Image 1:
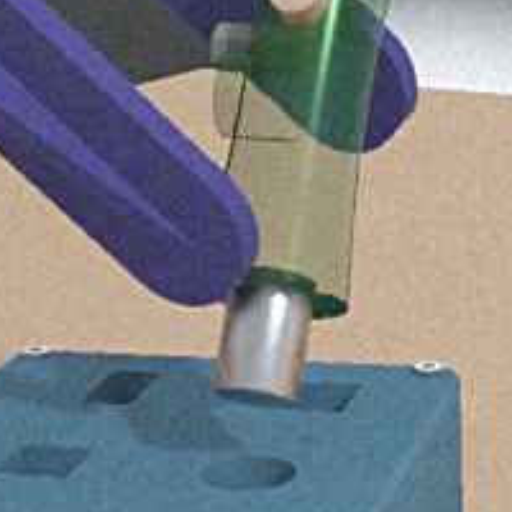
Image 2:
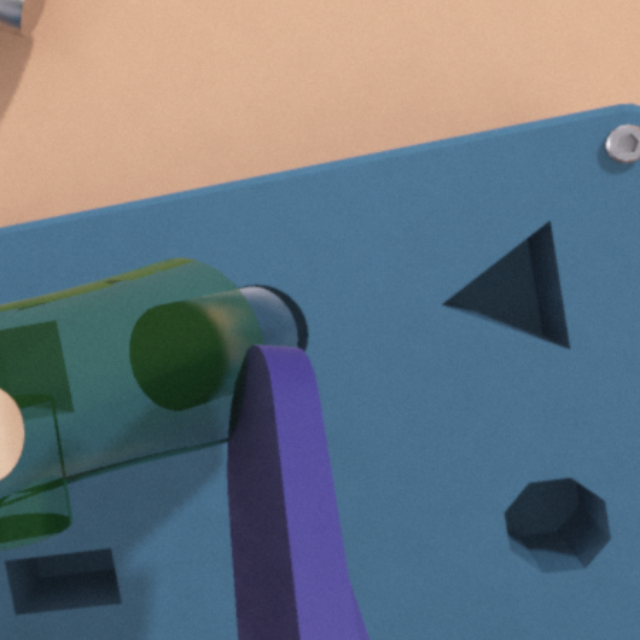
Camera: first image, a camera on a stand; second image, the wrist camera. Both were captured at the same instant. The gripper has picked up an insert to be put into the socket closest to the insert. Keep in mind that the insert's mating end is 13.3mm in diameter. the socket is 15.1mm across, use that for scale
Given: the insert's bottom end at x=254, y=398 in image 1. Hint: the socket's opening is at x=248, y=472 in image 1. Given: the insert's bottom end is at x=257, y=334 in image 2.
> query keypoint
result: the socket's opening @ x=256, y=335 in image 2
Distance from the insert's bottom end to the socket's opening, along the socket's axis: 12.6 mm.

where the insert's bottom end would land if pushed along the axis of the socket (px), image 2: x=260, y=322
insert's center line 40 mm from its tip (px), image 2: x=46, y=390
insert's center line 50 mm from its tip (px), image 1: x=306, y=89
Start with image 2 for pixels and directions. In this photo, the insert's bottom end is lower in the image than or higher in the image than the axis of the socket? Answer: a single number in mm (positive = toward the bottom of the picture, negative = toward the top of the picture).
-2.0
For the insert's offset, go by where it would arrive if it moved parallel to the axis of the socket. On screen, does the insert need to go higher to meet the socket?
No
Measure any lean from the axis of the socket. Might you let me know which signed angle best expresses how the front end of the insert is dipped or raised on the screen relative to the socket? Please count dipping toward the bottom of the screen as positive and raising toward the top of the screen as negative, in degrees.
-3°
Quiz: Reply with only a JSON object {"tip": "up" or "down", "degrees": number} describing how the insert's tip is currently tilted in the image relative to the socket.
{"tip": "up", "degrees": 3}
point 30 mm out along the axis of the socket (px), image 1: x=238, y=285
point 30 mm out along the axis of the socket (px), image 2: x=248, y=371
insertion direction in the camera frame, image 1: [0.06, 0.95, 0.31]
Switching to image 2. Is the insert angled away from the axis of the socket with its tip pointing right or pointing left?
right
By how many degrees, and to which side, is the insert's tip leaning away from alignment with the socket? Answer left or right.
32 degrees, right
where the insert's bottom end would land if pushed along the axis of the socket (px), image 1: x=258, y=475
